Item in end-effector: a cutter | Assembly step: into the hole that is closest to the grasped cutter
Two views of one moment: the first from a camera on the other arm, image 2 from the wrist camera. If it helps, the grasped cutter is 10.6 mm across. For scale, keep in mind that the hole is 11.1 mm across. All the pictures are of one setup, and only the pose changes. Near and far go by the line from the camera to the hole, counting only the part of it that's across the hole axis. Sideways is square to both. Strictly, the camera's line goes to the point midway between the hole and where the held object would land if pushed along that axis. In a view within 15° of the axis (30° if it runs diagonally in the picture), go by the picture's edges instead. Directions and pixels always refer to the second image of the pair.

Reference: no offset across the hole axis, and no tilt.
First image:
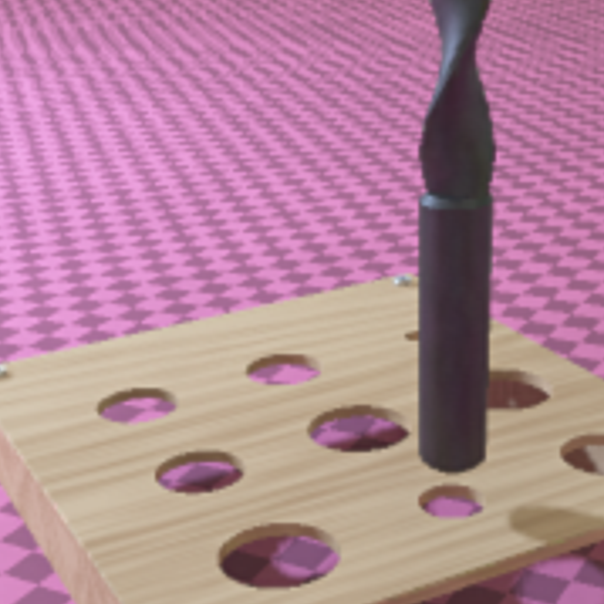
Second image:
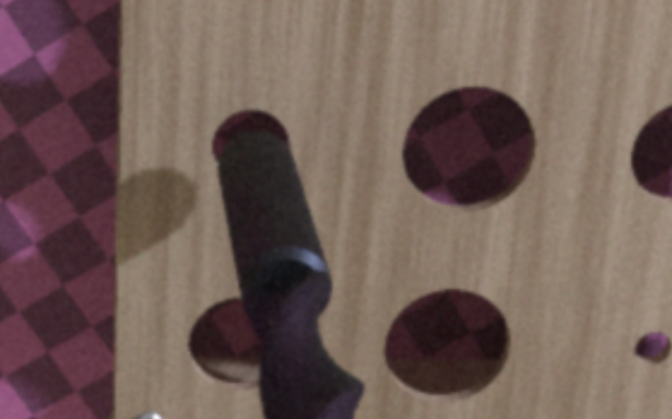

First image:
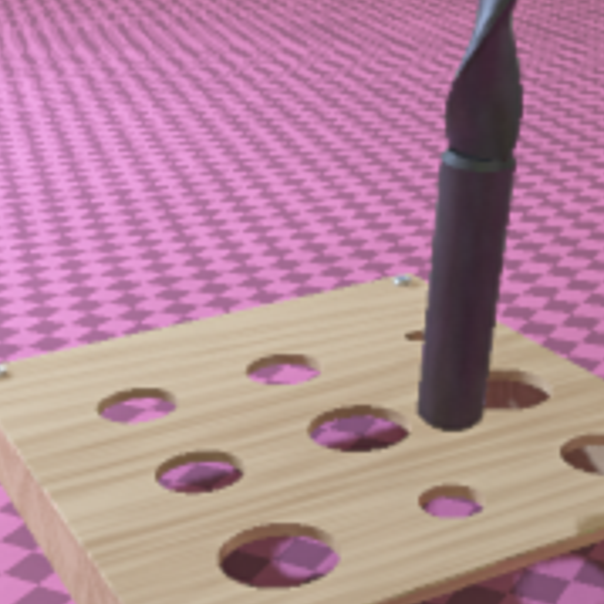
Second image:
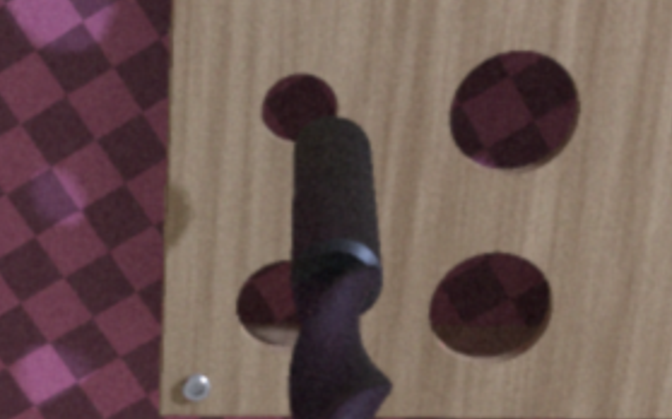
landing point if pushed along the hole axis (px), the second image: (320, 119)

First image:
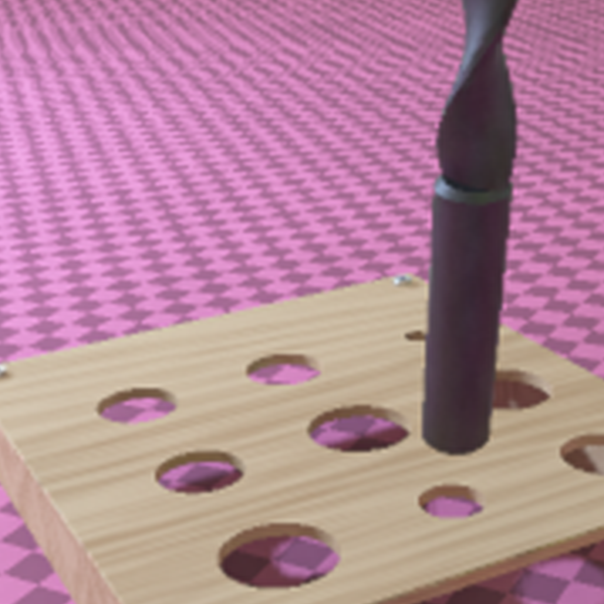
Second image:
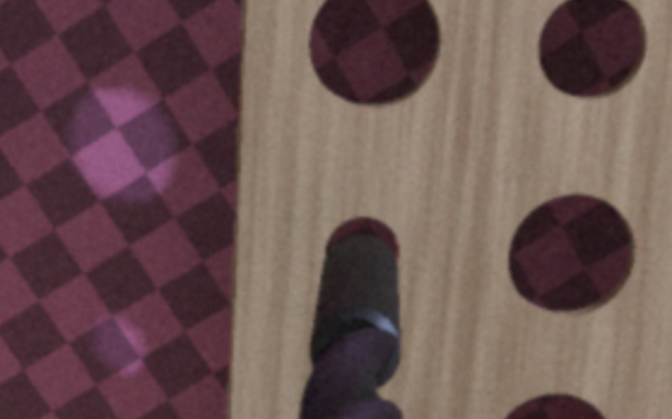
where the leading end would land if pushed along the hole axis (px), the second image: (347, 246)

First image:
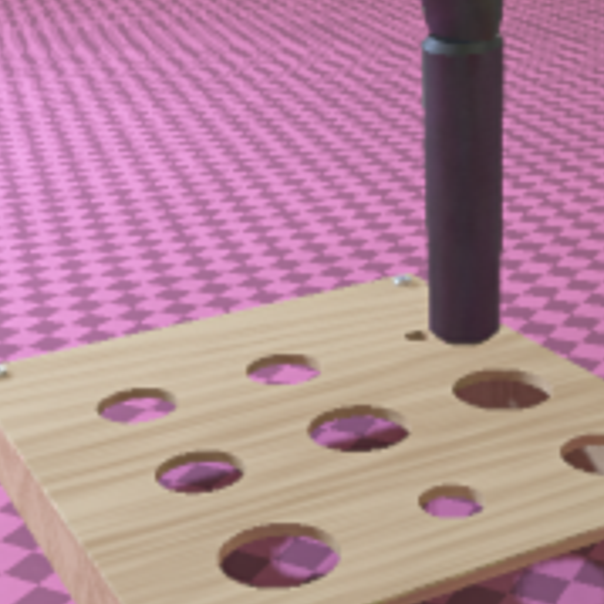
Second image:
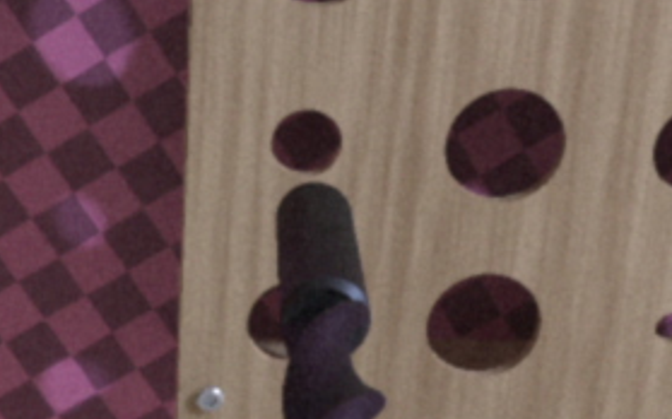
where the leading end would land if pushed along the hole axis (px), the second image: (291, 145)

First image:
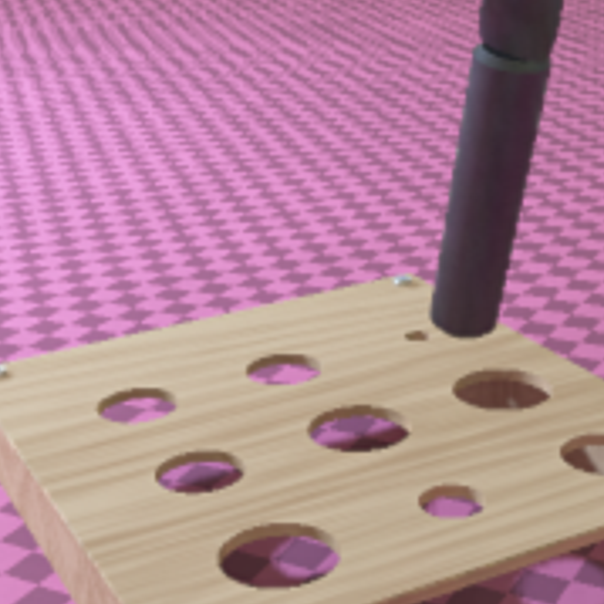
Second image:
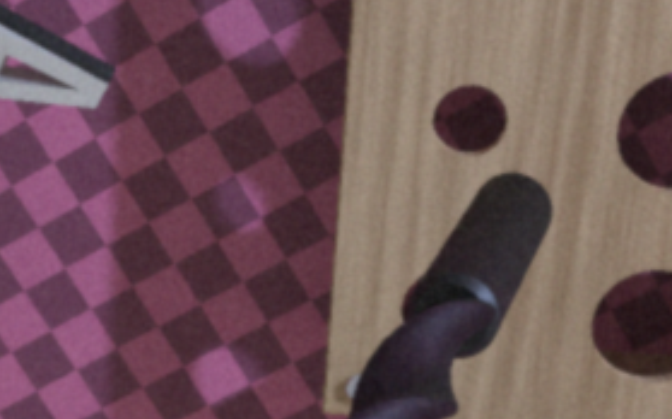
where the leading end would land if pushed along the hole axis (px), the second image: (499, 151)
